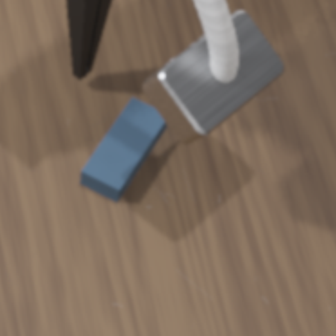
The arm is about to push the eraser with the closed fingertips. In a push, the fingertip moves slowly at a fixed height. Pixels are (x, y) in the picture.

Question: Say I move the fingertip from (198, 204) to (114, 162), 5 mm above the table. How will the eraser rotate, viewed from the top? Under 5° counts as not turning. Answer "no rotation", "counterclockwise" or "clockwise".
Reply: clockwise
